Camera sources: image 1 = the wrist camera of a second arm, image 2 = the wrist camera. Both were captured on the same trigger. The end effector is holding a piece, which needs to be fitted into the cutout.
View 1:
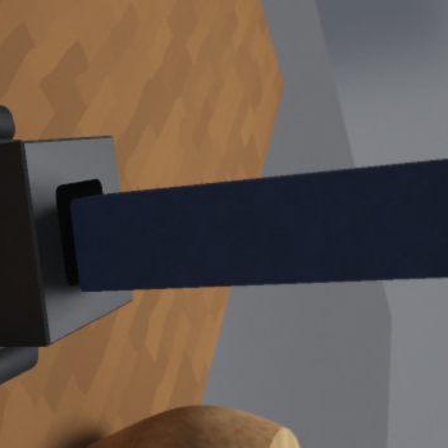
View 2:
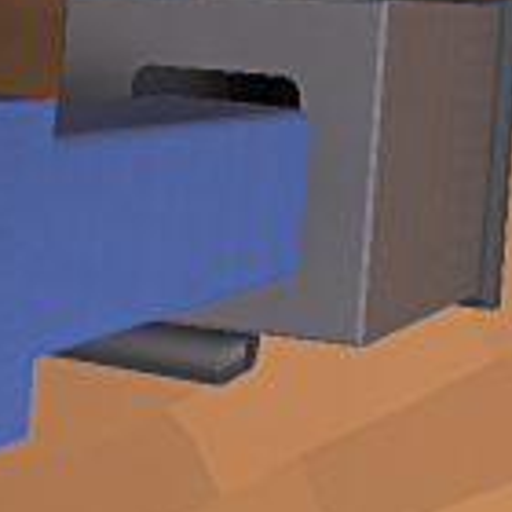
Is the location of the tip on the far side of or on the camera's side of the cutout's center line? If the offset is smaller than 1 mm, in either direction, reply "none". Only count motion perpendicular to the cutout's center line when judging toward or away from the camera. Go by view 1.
far side
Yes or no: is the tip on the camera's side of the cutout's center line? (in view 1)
no
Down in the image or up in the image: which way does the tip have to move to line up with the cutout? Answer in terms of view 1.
up
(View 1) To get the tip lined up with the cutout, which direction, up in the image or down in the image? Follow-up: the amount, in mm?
up, 2 mm
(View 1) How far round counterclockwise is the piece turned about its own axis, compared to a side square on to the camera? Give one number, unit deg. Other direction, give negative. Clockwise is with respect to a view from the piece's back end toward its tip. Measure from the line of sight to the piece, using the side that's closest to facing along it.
5
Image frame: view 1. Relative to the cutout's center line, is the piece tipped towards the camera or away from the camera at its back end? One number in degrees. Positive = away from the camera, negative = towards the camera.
0
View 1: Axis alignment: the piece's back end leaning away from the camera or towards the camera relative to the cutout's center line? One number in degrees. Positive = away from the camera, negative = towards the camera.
0
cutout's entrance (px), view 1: (85, 230)
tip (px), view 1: (97, 240)
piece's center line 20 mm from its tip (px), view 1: (232, 230)
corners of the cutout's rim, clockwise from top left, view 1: (54, 185), (101, 177), (112, 269), (67, 288)
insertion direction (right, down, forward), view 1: [-0.89, 0.08, 0.44]
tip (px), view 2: (223, 185)
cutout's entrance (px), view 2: (209, 159)
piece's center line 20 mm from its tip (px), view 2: (122, 204)
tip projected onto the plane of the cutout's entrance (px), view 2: (227, 184)
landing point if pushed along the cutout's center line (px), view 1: (92, 241)
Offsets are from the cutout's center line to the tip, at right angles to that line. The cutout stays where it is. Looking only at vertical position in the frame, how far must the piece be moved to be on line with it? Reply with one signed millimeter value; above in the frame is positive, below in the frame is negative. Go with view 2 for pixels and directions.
+2 mm
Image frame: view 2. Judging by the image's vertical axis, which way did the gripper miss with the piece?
Down
